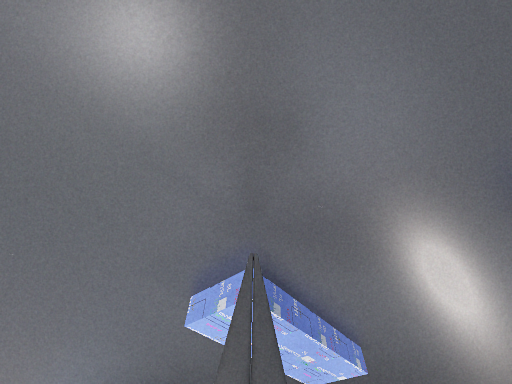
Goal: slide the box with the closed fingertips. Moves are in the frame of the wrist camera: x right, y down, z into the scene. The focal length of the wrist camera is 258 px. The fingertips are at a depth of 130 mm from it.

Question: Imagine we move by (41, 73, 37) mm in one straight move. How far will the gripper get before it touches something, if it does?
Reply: All the way

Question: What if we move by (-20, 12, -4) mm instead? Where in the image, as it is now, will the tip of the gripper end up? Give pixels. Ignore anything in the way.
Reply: (211, 283)

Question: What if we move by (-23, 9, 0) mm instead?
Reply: (206, 274)

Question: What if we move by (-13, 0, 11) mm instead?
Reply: (230, 250)

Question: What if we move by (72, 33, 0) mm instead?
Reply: (397, 321)
